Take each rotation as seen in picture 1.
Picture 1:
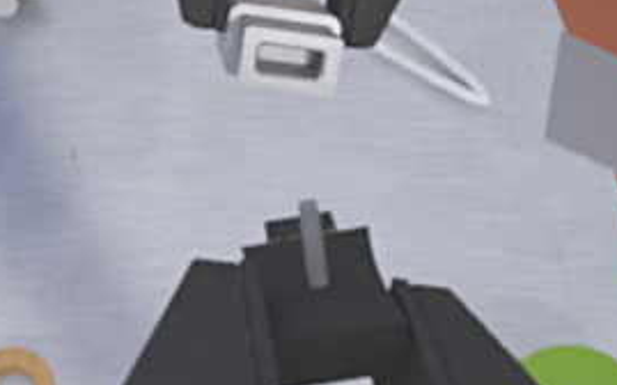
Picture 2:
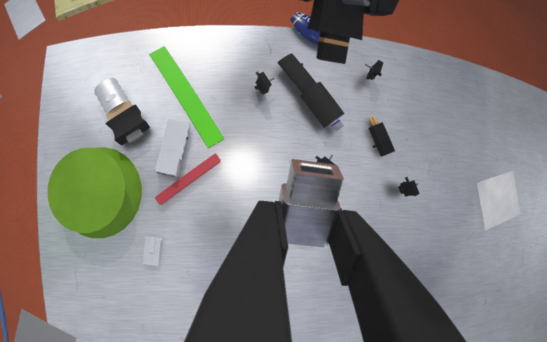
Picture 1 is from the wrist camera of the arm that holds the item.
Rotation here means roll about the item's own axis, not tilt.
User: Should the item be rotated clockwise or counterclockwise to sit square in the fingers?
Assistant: clockwise
